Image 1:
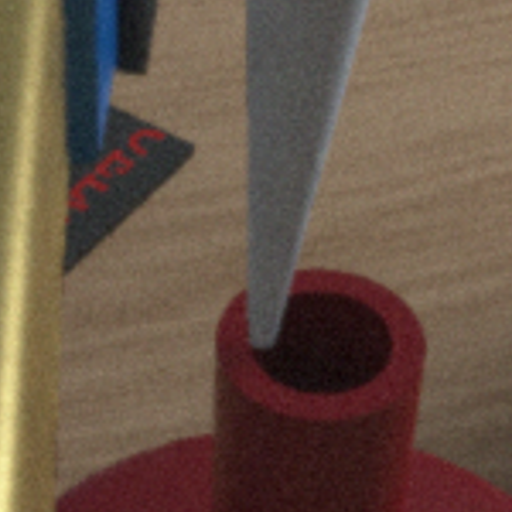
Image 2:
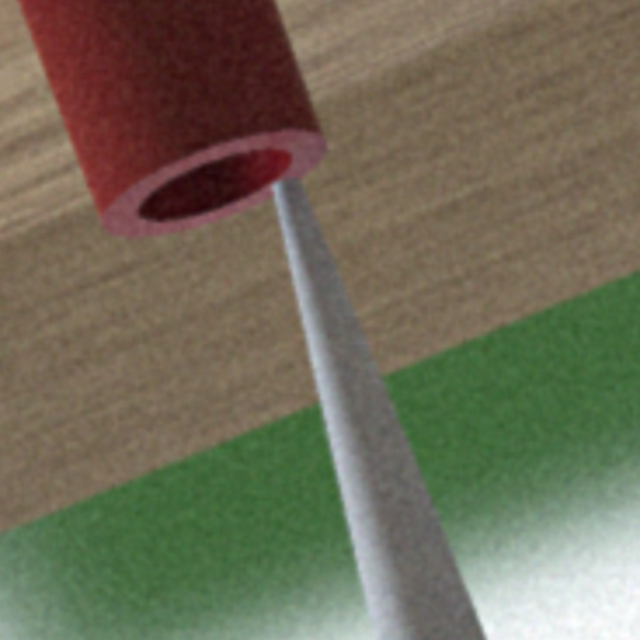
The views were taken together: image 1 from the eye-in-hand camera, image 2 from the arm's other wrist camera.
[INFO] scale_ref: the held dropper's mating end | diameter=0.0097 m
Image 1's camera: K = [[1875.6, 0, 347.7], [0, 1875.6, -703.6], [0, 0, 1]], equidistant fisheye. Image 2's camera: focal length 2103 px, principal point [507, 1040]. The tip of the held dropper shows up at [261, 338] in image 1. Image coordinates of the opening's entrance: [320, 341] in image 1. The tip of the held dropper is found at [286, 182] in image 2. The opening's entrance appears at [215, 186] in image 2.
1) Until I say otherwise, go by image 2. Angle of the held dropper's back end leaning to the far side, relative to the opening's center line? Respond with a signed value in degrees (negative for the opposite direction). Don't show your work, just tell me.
-1
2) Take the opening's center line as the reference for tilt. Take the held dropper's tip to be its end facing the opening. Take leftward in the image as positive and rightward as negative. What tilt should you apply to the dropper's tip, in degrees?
3°
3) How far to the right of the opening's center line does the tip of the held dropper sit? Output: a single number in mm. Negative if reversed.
4.6
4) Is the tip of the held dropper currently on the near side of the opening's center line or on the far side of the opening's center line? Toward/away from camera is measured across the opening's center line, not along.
Far side
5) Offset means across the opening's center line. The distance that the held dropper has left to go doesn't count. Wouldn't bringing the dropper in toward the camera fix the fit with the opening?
Yes
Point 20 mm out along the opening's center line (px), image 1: [335, 162]
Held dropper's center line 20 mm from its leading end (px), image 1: [285, 159]
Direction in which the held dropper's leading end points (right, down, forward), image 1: [-0.11, 0.95, 0.29]
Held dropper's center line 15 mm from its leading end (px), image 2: [354, 397]
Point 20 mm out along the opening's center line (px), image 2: [320, 470]
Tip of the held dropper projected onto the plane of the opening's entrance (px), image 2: [280, 165]
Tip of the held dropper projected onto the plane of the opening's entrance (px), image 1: [260, 348]
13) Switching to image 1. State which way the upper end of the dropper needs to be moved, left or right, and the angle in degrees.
Left, 3 degrees
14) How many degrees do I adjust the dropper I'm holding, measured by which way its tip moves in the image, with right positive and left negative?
3°
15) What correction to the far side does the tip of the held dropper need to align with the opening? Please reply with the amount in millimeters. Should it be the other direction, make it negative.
1.2
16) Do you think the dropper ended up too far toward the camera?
Yes
